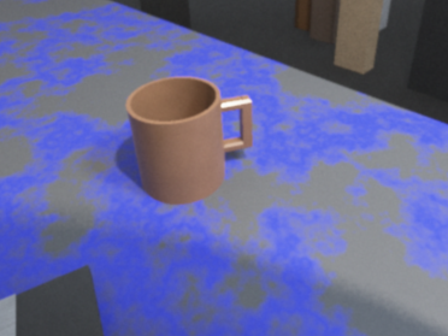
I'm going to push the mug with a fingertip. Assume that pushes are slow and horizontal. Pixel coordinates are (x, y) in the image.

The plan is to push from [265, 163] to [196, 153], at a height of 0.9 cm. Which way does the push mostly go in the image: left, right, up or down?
left

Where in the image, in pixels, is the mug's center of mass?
[186, 142]

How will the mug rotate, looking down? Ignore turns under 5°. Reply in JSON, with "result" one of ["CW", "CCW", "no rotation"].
{"result": "CCW"}
